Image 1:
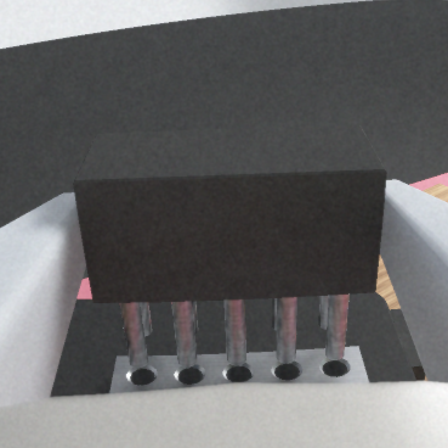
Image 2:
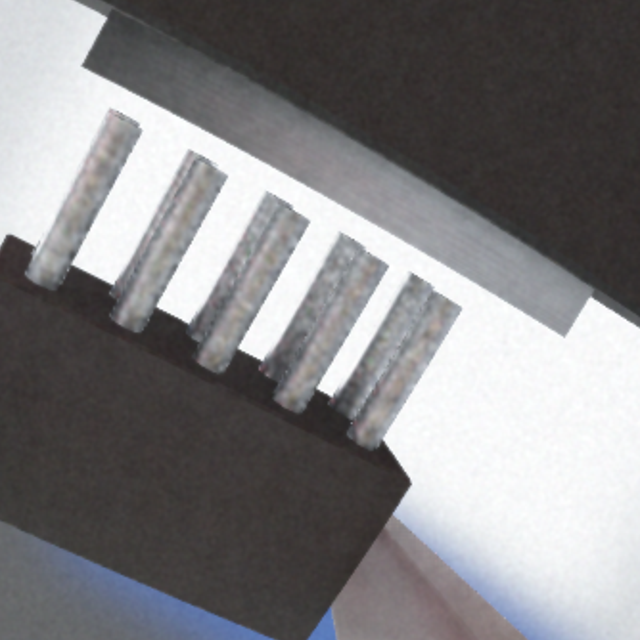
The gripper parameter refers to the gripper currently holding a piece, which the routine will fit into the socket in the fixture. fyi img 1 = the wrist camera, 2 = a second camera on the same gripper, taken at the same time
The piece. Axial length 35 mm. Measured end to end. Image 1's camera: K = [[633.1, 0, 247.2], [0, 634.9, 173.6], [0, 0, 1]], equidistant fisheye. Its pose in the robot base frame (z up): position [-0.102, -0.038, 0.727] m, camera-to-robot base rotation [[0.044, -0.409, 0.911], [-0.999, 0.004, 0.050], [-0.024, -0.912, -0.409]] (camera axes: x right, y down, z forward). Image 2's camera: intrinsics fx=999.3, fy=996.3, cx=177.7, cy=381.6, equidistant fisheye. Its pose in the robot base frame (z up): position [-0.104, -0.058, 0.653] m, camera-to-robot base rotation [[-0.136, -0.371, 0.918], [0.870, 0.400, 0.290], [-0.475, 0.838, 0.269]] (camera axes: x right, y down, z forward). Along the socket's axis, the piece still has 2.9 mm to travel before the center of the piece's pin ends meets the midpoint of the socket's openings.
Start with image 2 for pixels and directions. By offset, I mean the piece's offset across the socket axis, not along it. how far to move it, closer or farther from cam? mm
closer, 7.9 mm

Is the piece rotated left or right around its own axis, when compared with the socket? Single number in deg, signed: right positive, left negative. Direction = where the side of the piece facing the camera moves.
0.0

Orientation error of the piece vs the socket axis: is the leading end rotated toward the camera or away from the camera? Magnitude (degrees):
Away, 1.0°
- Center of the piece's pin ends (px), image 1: (236, 343)
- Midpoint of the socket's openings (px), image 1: (239, 388)
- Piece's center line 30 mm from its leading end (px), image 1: (230, 181)
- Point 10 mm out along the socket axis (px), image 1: (237, 340)
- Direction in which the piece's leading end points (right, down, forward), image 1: [0.02, 0.91, 0.42]
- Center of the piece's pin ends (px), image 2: (287, 204)
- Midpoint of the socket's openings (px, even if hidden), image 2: (319, 188)
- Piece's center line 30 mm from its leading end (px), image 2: (127, 484)
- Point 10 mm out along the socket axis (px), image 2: (258, 295)
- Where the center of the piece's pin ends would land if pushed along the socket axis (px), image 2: (303, 176)
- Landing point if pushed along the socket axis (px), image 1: (236, 356)

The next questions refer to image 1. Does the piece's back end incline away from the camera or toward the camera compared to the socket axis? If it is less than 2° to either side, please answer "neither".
neither
